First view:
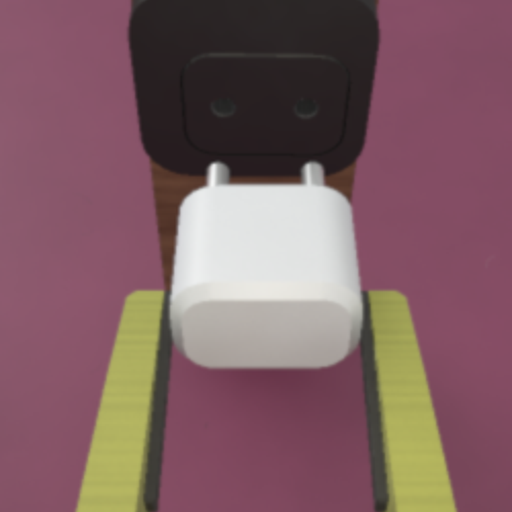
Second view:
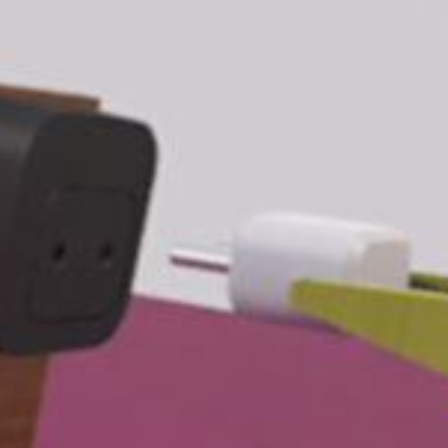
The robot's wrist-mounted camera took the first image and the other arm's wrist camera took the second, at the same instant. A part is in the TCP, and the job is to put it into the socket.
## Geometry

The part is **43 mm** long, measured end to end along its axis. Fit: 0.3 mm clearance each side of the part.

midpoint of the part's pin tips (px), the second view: [195, 253]
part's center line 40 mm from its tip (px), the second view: [368, 281]
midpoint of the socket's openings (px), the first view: [264, 107]
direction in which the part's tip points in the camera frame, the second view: [-0.86, -0.17, 0.49]
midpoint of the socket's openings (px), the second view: [84, 255]
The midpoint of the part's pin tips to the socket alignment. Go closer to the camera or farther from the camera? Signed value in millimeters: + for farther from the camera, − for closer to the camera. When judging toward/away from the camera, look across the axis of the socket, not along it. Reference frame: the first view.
7.4
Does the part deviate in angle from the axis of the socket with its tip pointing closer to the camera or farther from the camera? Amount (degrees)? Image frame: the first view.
farther, 6°
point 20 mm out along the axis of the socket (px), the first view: [264, 169]
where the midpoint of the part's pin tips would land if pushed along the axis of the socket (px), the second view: [90, 223]
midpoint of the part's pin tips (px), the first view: [265, 169]
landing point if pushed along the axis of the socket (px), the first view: [265, 82]
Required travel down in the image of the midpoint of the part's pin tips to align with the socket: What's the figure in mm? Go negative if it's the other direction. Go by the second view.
7.3
